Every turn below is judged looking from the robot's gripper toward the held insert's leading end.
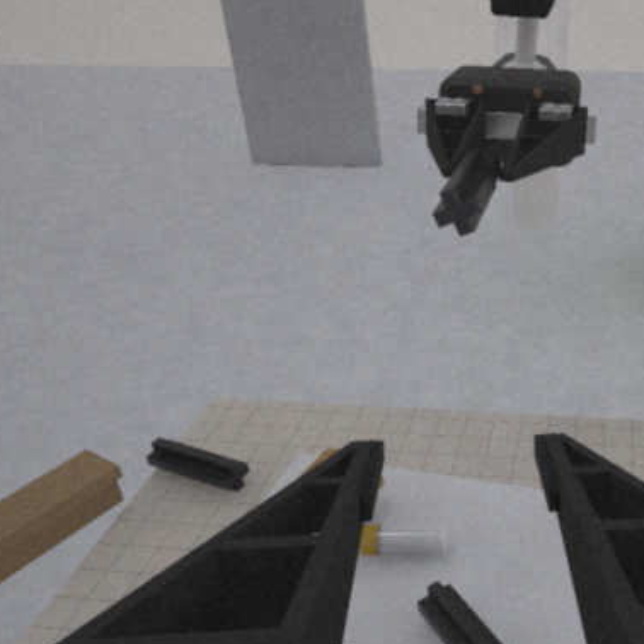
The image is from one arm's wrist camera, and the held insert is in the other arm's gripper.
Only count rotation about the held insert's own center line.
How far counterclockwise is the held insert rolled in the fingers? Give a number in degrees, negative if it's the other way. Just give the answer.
-25
